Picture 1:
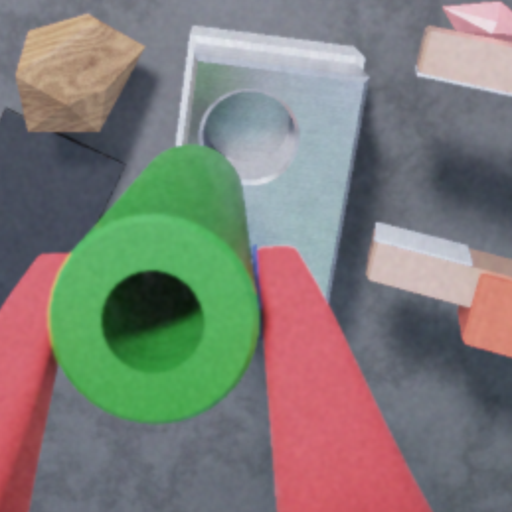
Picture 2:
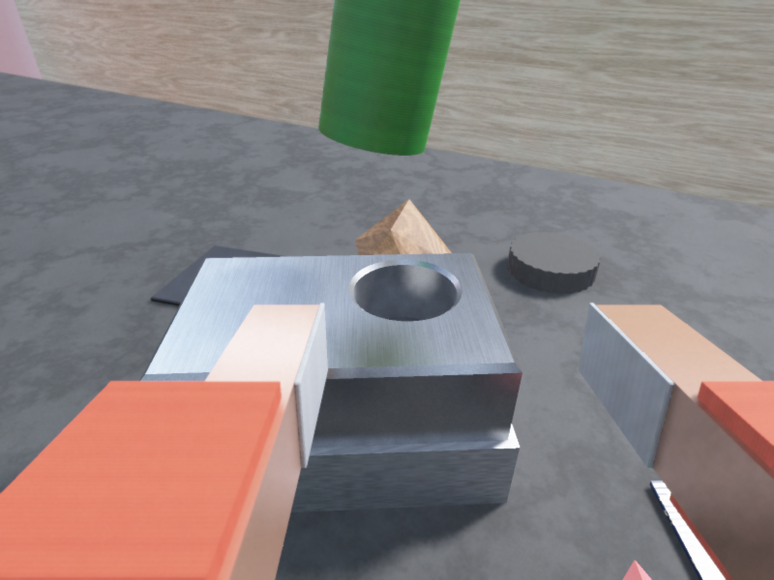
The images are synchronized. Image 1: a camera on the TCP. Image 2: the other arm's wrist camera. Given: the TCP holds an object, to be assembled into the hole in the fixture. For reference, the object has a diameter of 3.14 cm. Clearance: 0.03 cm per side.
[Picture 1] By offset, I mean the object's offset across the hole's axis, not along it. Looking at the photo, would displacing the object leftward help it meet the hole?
No
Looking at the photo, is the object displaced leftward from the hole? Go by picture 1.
Yes
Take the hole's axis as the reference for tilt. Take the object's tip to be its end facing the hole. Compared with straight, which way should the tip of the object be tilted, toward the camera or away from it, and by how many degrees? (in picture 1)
Toward the camera, 11.3°
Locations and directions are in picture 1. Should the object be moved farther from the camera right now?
No
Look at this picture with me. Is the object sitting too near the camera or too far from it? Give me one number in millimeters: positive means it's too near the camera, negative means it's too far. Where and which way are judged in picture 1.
-6.7 mm
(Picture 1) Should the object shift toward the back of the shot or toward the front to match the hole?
Toward the front
